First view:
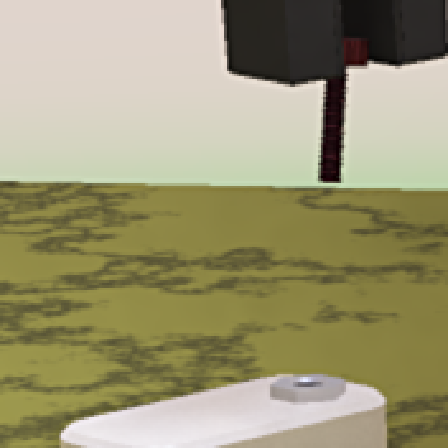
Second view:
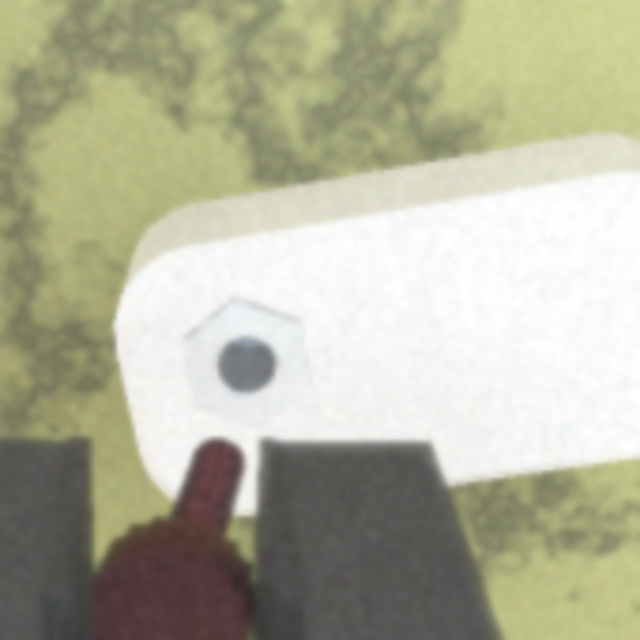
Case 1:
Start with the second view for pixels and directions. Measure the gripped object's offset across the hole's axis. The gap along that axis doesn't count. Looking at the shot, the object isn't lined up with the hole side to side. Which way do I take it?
Right

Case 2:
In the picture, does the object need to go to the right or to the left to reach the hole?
It needs to go to the right.

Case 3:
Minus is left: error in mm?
-2.1 mm

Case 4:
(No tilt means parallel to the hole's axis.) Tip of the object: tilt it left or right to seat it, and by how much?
Left by 6.0°

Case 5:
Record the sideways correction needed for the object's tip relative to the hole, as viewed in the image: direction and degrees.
Left, 6.0°

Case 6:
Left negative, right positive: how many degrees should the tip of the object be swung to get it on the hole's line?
-6.0°

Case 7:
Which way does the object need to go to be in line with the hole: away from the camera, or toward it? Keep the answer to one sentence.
It needs to go away from the camera.
